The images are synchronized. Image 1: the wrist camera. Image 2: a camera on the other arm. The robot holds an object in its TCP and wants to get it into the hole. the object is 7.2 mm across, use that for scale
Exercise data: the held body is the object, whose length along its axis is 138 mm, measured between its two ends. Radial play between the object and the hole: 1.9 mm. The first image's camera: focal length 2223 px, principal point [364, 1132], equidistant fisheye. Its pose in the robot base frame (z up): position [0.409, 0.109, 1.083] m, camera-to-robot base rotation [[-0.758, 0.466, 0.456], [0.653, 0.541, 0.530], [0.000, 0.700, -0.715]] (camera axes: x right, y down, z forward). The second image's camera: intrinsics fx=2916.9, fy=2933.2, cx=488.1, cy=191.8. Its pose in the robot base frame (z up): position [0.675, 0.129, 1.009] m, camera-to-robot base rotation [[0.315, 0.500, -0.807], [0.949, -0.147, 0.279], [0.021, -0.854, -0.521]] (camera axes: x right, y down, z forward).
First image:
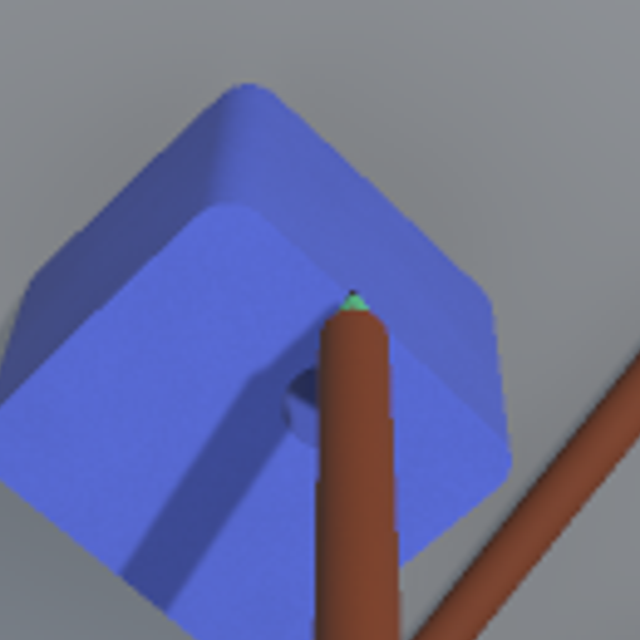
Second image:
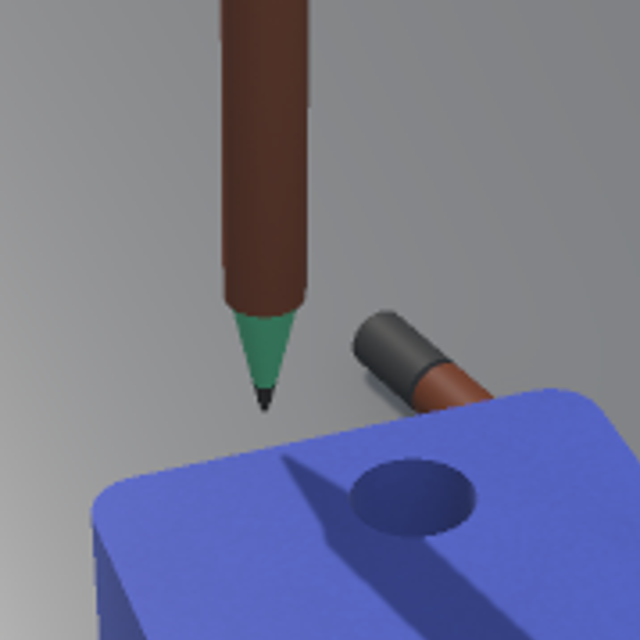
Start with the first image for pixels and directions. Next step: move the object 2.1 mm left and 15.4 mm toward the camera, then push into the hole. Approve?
No. That move goes the wrong way. Shift the object 2.1 mm left and 15.4 mm away from the camera. Then guide it straight in.
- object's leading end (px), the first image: [353, 293]
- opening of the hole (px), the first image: [331, 408]
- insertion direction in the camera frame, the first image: [0.00, -0.70, 0.71]
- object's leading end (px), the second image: [264, 409]
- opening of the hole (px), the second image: [413, 497]
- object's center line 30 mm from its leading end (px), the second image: [264, 111]
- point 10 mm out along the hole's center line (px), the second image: [414, 401]
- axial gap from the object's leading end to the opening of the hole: 3.1 mm
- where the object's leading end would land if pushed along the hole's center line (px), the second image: [265, 438]
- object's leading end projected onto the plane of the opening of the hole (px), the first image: [353, 282]
